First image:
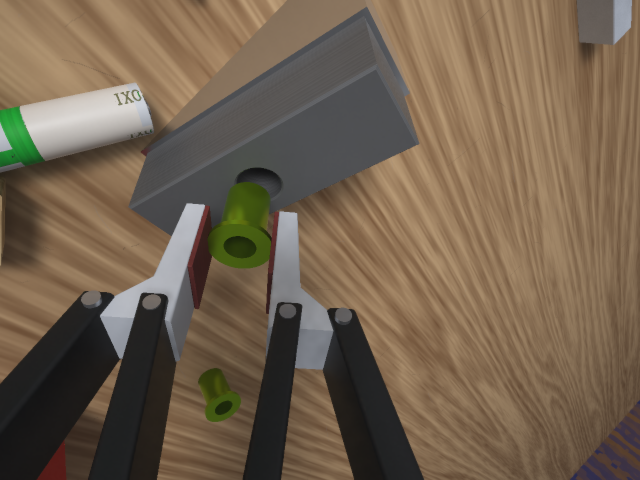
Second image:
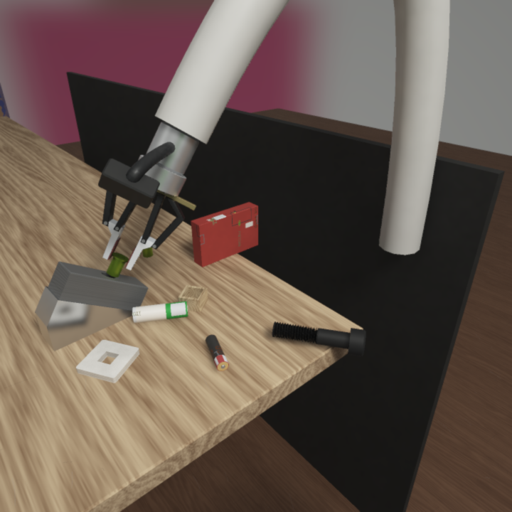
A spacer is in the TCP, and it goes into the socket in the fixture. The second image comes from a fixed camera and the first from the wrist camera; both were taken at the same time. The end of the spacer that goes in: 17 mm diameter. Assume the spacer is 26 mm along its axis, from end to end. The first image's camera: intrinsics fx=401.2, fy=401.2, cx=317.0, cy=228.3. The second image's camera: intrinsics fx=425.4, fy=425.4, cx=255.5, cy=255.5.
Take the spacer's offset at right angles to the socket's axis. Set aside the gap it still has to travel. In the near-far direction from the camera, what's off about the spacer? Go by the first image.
It's too far from the camera.

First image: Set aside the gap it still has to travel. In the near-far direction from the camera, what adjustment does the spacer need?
Move it nearer the camera.

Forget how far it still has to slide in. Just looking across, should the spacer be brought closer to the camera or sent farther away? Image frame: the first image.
closer

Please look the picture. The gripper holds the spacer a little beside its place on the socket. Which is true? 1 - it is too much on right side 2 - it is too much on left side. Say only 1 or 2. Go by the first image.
2

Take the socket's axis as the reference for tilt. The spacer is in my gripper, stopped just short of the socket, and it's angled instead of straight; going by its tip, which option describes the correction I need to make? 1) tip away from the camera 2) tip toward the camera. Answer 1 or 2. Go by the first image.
2

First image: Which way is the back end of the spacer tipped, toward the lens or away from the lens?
Toward the lens

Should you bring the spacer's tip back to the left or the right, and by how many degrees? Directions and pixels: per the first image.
The left, 3°

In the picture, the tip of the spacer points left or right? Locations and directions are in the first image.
right
